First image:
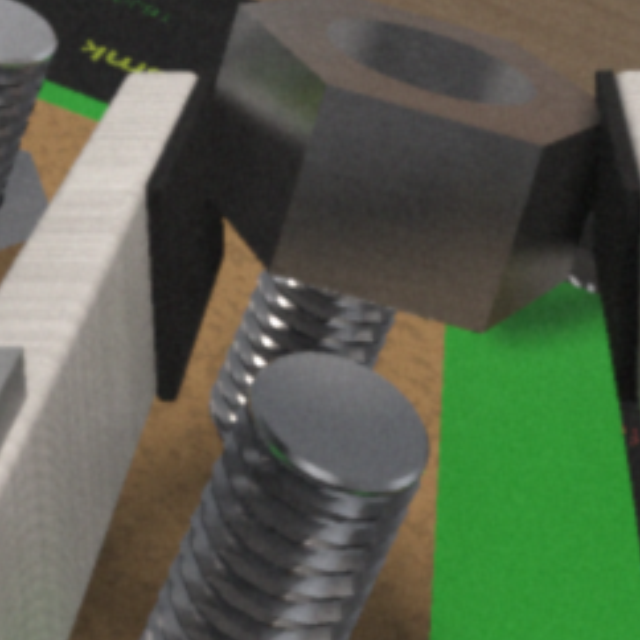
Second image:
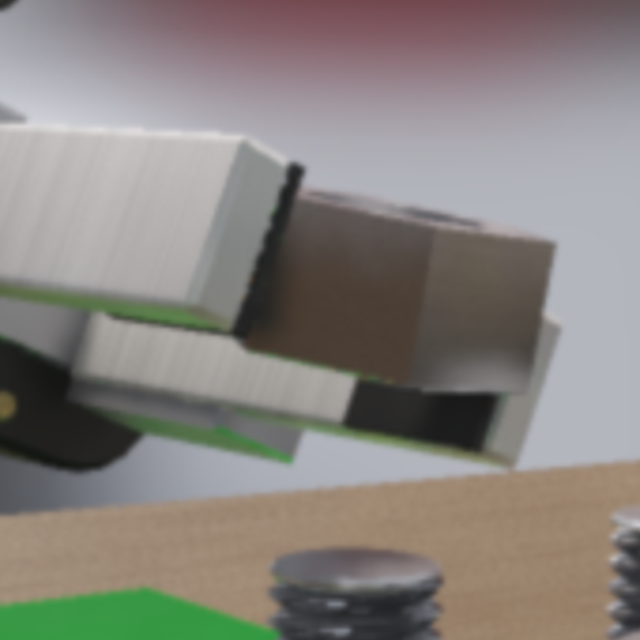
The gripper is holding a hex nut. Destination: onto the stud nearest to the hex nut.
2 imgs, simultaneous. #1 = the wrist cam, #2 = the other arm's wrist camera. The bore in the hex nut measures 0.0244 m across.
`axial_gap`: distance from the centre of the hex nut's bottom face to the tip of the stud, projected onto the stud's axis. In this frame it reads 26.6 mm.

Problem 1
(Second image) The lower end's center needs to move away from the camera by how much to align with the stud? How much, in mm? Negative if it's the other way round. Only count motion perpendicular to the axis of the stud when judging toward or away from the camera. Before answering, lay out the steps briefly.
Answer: The second image: lower end at (370, 359), stud at (356, 563)
The first image: lower end at (379, 229), stud at (343, 414)
Let g be the gap along the axis, d the offset away from the second image's camera, and s the offset to the right in the second image
s ≈ 1.4 mm
In the second image it looks 27.4 mm out along the axis: 0.98 g + 0.19 d = 27.4
In the first image it looks 18.9 mm out along the axis: 0.82 g - 0.49 d + 0.3 s = 18.9
Solving: g = 26.6 mm, d = 6.9 mm
So: -6.9
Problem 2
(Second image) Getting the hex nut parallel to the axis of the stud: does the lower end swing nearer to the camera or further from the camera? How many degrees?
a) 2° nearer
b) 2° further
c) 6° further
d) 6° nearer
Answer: a
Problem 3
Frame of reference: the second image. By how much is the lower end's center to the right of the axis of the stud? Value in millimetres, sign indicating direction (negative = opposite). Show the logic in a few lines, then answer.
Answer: Lower end at (370, 359), stud at (356, 563)
Gap along the axis ≈ 26.6 mm
Pushed straight on, it lands at (366, 553)
Its miss has a component of 10.2 px to the right
Scale that way ≈ 7.42 px/mm
Offset = 10.2 / 7.42 = 1.4 mm
So: 1.4
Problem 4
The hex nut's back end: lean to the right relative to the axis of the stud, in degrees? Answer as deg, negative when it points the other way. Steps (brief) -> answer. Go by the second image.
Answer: Lower end at (370, 359)
20 mm back along its center line: (396, 212)
If it were straight, that would be at (374, 209)
The difference has a component of 22.7 px to the right
At about 7.55 px/mm, that's 22.7 / 7.55 = 3.0 mm
Its back end leans asin(3.0 / 20) = 9° that way, so its lower end points to the left
So: 9
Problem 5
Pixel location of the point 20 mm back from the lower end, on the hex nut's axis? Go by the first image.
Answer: (430, 63)
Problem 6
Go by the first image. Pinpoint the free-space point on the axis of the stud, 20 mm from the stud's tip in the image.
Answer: (405, 275)
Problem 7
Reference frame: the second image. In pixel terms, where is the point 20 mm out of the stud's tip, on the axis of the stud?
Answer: (359, 414)
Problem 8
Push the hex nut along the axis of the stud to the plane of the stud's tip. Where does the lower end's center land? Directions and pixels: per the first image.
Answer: (295, 420)
